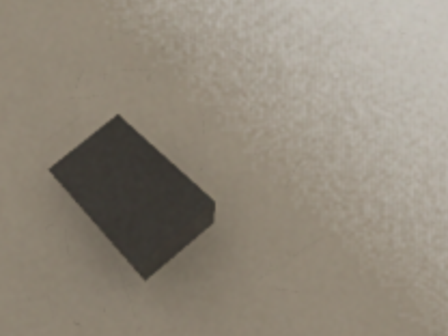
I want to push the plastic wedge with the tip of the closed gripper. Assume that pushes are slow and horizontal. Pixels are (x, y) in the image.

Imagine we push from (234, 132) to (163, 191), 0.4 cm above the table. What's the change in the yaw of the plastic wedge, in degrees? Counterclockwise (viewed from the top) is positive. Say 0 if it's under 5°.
0

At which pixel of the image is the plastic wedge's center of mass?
(142, 204)
